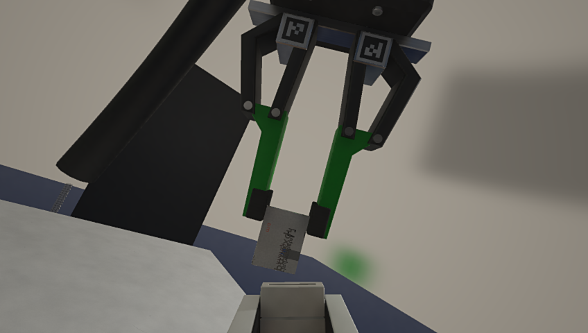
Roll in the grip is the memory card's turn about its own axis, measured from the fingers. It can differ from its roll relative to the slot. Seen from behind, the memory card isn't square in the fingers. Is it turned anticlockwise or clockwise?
anticlockwise

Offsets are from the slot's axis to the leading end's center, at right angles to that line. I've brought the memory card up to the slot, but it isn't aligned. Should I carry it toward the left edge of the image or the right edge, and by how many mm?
The right edge, 10 mm

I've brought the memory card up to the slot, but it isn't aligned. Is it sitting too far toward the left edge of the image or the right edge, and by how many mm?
The left edge, 10 mm

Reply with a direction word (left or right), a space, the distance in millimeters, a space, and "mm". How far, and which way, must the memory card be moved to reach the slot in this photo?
right 10 mm

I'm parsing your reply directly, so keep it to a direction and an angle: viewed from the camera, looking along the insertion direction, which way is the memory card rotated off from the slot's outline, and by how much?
counterclockwise 7°

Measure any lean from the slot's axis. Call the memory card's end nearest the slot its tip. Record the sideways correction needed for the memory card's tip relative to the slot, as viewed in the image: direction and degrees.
Right, 15°

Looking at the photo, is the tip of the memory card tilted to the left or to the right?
To the left.

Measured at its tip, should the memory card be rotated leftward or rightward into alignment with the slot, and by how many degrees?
Rightward, 15°

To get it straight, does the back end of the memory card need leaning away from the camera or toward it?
Away from the camera

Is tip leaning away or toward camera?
away
